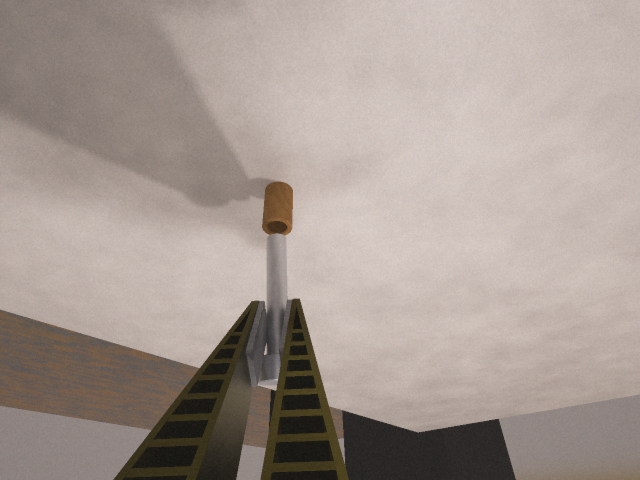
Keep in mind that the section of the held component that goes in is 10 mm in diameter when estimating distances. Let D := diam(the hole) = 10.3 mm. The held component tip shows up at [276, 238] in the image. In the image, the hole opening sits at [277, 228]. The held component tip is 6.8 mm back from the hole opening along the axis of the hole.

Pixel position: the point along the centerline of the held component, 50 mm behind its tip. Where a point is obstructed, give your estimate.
[277, 335]
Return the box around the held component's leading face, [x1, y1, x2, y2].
[266, 233, 286, 242]
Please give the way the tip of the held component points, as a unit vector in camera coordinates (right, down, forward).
[-0.06, -0.89, 0.46]
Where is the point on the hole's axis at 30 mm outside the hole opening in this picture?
[274, 276]
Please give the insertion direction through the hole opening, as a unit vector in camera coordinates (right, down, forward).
[-0.03, -0.80, 0.60]
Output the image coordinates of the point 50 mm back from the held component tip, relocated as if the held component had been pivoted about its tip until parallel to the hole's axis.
[271, 329]
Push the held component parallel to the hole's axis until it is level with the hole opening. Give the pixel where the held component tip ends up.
[277, 228]
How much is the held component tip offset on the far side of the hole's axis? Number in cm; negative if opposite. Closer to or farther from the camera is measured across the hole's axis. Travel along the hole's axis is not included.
0.01
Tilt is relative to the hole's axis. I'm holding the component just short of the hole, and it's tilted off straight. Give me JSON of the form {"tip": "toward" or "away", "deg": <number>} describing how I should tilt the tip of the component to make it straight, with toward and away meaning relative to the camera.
{"tip": "away", "deg": 9.5}
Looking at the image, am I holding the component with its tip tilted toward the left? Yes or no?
Yes
